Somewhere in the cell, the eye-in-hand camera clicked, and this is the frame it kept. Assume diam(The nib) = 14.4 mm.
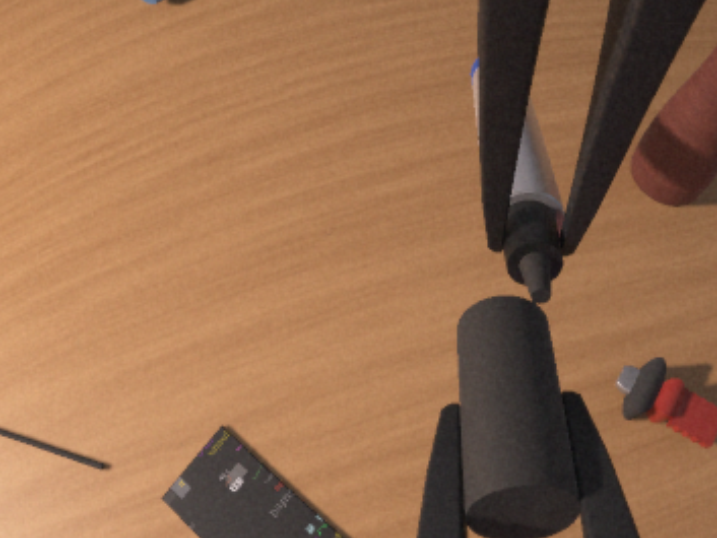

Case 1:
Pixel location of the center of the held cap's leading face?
(502, 329)
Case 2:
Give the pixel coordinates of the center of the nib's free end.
(541, 296)
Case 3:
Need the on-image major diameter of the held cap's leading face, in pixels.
92 px
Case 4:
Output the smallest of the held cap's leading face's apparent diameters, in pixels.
66 px
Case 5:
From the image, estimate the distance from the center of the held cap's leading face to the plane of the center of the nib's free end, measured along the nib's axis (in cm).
0.77 cm
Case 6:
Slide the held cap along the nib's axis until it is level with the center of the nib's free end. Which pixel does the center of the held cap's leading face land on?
(500, 304)
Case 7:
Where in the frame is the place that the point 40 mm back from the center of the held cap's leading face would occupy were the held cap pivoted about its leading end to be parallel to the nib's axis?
(520, 495)
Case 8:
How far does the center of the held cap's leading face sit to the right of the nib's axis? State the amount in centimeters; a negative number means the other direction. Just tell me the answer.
-0.90
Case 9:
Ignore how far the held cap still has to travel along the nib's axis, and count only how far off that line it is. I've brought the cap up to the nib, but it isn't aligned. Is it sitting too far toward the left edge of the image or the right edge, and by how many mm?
The left edge, 9.0 mm
